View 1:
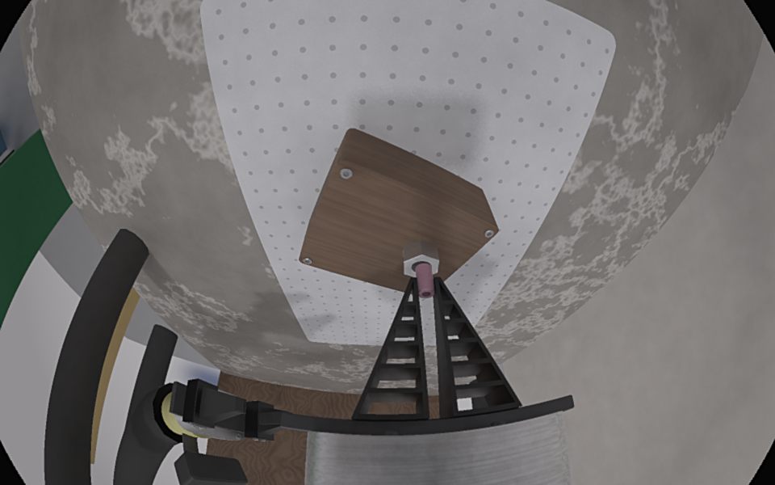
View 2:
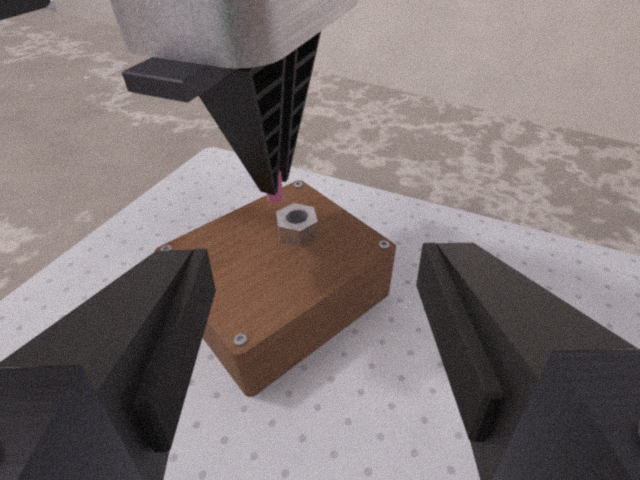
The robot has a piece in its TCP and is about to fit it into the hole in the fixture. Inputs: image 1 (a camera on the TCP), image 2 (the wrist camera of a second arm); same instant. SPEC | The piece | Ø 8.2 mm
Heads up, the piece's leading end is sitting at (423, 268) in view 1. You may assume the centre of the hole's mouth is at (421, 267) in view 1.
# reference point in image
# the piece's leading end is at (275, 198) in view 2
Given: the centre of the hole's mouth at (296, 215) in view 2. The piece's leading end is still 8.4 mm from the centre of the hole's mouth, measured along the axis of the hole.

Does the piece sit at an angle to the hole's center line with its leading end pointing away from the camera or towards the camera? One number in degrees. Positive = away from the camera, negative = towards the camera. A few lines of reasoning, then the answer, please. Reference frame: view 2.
If it were straight, the piece would be seen about 54° from end-on
It's seen about 55° from end-on
Its tail end leans 55 - 54 = 1° away from the camera, so its leading end points towards the camera
Final answer: -1
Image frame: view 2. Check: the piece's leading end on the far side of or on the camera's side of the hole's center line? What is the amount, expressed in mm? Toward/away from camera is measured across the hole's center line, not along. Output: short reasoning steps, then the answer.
View 2: leading end at (275, 198), hole at (296, 215)
View 1: leading end at (423, 268), hole at (421, 267)
Let g be the gap along the axis, d the offset away from view 2's camera, and s the offset to the right in view 2
s ≈ -9.5 mm
In view 2 it looks 9.3 mm out along the axis: 0.78 g + 0.63 d + 0.02 s = 9.3
In view 1 it looks 1.1 mm across the axis (right is positive): 0.93 d + 0.36 s = 1.1
Solving: g = 8.2 mm, d = 4.9 mm
Final answer: 4.9 mm to the far side
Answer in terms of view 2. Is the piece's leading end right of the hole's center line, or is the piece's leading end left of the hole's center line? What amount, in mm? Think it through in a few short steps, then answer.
Leading end at (275, 198), hole at (296, 215)
Gap along the axis ≈ 8.4 mm
Pushed straight in, it lands at (277, 211)
Its miss has a component of 18.9 px left
Scale that way ≈ 2.0 px/mm
Offset = 18.9 / 2.0 = 9.4 mm
Final answer: 9.4 mm left
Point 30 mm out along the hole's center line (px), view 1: (425, 316)
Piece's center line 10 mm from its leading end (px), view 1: (425, 284)
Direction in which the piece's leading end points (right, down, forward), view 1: [0.00, -0.73, 0.69]
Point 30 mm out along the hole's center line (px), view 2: (292, 163)
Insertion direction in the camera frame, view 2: [0.02, 0.73, 0.68]
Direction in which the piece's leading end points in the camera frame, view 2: [0.04, 0.74, 0.67]
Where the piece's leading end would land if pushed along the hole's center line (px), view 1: (422, 255)
